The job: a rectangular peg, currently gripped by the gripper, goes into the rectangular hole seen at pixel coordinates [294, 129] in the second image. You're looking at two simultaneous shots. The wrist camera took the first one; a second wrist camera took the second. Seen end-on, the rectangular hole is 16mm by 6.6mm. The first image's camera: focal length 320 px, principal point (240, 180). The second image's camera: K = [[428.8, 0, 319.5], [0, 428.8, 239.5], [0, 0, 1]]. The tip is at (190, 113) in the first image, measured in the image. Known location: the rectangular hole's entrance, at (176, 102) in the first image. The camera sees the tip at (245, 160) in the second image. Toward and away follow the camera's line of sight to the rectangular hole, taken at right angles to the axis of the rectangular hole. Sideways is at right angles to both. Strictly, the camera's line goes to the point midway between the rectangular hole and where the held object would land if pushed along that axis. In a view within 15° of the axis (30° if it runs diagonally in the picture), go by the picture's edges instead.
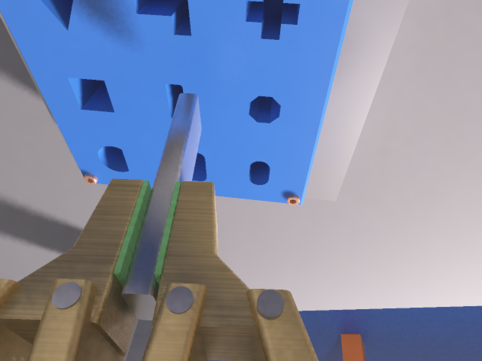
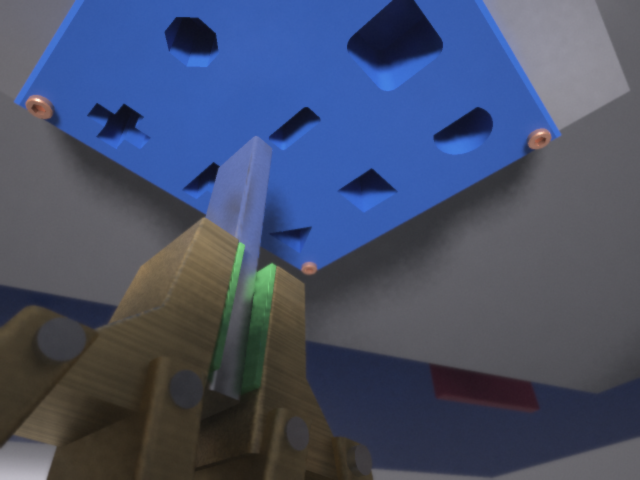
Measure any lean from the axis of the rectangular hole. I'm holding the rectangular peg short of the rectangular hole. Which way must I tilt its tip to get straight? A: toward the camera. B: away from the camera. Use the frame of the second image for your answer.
A
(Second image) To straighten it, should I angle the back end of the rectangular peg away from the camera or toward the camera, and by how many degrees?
Away from the camera, 5 degrees
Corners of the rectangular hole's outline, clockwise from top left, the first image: (165, 83), (182, 85), (187, 120), (171, 118)
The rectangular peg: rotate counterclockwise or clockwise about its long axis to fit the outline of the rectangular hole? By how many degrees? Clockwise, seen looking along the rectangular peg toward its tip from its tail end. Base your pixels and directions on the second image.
0 degrees
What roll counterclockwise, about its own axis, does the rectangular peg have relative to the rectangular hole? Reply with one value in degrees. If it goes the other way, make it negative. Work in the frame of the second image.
0
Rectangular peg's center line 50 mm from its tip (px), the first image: (160, 244)
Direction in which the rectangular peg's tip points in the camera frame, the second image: [0.00, -0.72, 0.69]
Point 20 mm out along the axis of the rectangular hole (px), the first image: (161, 134)
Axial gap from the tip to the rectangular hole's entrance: 16.0 mm
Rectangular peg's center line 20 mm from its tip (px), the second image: (234, 212)
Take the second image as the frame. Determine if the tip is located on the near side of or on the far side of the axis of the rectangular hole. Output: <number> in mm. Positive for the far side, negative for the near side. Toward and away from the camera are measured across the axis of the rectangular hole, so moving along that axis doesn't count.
-0.7
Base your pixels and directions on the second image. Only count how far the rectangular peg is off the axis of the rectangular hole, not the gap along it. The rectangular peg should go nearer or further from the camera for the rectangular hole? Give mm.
Further, 0.7 mm.
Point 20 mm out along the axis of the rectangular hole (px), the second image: (293, 177)
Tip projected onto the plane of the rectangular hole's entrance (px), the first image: (200, 87)
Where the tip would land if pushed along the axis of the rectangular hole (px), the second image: (249, 122)
